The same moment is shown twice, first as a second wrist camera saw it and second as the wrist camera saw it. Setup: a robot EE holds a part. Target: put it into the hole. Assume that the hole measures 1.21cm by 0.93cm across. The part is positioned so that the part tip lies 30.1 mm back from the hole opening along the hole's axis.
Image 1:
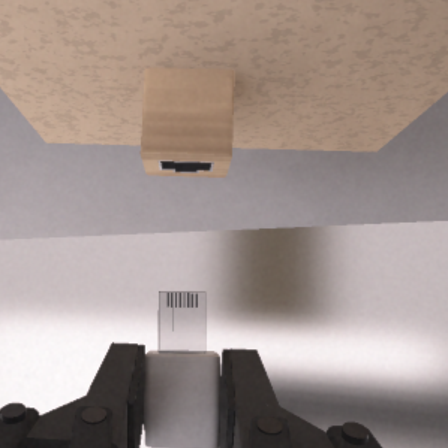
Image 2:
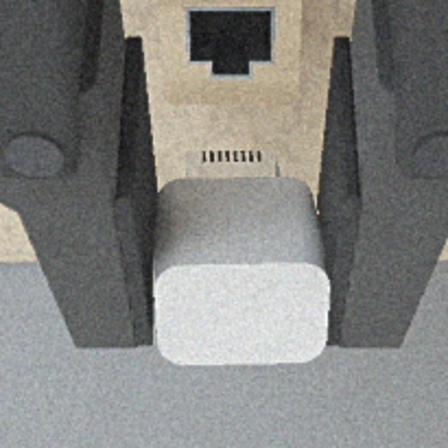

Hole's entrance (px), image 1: (186, 165)
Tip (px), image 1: (182, 291)
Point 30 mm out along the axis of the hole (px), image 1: (181, 289)
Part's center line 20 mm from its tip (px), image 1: (182, 372)
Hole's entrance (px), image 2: (230, 36)
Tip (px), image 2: (231, 174)
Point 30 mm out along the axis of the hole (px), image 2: (228, 104)
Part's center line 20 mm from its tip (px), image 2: (236, 243)
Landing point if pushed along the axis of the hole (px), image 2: (232, 97)
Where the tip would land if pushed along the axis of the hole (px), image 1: (186, 175)

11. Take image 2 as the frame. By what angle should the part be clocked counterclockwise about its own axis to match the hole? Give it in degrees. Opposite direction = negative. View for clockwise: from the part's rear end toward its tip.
0.2

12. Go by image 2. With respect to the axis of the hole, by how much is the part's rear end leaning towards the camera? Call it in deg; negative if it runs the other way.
-0.1

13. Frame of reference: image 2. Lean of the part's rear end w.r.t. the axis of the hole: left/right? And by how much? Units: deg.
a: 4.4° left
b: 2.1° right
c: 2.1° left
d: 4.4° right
b

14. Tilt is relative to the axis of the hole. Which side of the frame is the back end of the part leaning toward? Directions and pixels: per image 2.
Right

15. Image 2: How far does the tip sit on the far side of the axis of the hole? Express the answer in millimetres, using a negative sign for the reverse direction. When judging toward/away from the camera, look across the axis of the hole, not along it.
9.0
